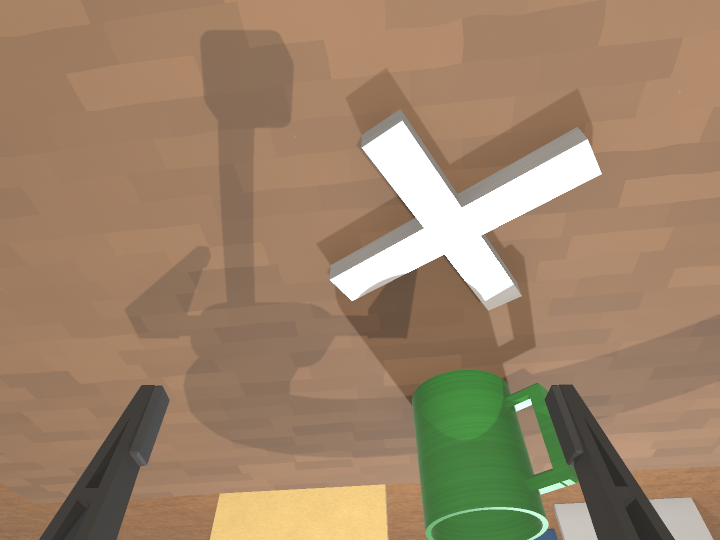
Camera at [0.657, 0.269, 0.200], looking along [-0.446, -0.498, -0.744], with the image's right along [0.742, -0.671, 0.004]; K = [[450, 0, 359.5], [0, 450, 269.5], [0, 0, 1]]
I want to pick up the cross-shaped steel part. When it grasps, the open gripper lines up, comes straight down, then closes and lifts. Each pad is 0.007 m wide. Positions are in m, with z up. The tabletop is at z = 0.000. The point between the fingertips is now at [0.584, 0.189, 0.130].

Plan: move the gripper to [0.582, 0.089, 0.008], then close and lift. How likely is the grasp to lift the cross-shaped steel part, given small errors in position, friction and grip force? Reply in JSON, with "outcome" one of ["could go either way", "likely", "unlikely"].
{"outcome": "unlikely"}

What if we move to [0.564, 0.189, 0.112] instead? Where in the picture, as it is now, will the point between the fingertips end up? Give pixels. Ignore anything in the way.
[311, 369]

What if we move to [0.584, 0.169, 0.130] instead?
[402, 419]

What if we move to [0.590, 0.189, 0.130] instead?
[374, 383]

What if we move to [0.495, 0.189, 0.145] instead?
[162, 533]

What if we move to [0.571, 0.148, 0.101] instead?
[404, 382]

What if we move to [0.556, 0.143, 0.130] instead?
[386, 475]

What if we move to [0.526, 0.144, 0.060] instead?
[333, 351]

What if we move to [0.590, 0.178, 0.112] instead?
[397, 348]
